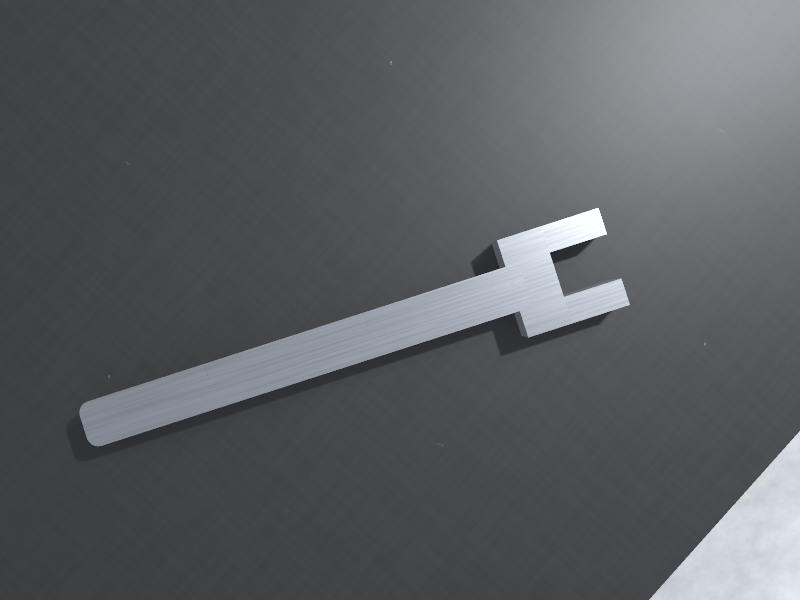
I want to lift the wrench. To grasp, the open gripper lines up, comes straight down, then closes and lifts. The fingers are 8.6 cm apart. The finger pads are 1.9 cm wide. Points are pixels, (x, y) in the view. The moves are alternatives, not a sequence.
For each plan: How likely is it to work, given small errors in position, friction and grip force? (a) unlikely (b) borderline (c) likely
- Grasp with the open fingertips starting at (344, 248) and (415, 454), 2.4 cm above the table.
a
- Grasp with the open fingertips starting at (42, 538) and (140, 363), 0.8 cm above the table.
a
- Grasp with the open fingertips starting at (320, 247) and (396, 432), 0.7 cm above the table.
c
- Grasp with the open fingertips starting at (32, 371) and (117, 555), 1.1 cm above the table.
a
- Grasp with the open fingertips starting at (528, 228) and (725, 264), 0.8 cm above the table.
a
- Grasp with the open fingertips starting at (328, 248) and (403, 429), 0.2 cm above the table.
c
